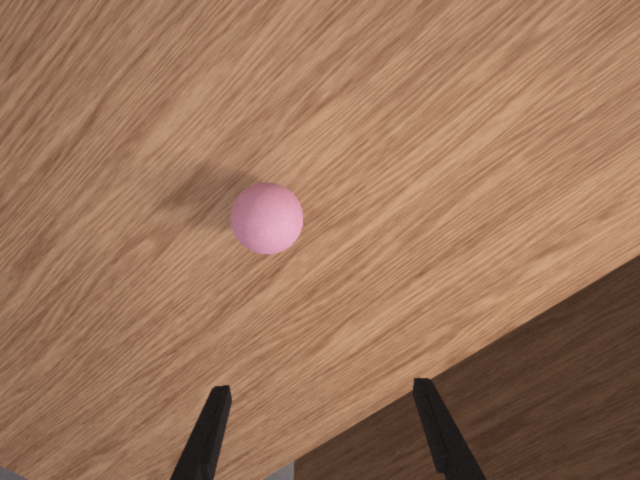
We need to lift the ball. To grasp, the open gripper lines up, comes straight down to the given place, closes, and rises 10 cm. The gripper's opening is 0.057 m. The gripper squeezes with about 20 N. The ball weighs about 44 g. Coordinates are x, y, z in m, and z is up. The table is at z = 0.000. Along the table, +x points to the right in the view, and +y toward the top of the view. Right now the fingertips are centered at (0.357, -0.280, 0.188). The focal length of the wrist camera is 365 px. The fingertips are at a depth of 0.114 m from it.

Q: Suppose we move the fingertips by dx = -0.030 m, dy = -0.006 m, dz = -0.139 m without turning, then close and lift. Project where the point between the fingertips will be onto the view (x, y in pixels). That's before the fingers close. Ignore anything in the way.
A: (270, 230)

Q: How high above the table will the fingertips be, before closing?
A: 0.049 m

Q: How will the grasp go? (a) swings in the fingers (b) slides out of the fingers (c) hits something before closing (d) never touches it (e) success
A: b
